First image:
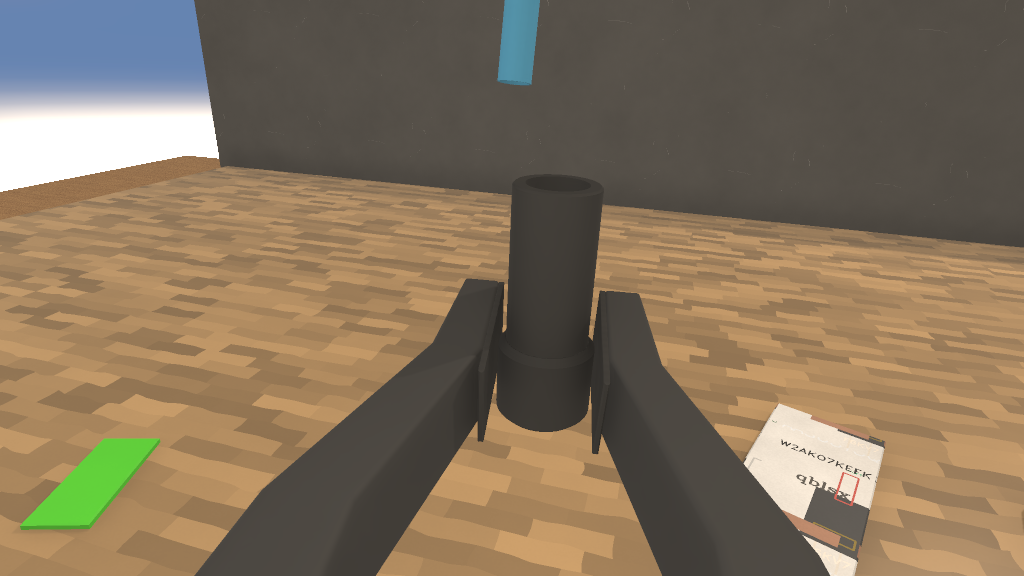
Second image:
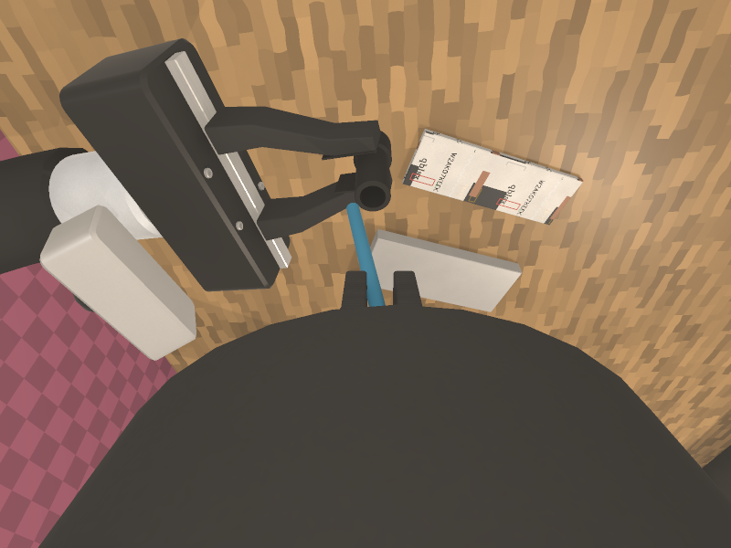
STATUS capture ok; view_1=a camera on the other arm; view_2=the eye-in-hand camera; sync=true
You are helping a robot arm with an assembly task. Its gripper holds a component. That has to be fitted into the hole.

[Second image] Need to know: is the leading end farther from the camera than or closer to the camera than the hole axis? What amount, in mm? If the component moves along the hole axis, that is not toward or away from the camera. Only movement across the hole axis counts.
Closer, 5.8 mm
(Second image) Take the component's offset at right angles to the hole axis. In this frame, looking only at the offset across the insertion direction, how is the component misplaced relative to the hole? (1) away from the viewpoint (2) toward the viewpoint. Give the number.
2
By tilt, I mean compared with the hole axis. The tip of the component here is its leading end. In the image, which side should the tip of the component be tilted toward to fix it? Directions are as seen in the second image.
Right
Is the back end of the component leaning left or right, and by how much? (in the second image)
Right, 10°
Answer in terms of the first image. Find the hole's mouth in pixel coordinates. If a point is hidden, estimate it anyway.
(558, 183)
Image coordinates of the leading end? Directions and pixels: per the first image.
(514, 82)
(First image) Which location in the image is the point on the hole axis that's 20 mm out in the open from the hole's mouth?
(566, 62)
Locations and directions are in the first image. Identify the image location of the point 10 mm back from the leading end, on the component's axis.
(521, 13)
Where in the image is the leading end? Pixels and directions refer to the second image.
(352, 208)
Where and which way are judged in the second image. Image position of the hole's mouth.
(372, 197)
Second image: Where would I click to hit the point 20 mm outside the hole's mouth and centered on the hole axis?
(372, 224)
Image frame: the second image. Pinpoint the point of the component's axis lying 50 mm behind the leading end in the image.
(375, 297)
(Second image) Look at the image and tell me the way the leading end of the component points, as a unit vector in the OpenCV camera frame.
[-0.18, -0.70, 0.69]
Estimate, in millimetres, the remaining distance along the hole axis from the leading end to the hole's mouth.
16.9 mm
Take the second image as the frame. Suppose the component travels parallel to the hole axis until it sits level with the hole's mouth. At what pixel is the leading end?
(353, 185)
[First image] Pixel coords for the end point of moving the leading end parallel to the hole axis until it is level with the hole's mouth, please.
(510, 189)
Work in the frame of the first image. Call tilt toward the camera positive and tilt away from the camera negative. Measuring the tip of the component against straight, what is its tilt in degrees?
+10°
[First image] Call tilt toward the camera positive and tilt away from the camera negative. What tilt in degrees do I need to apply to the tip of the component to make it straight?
-10°
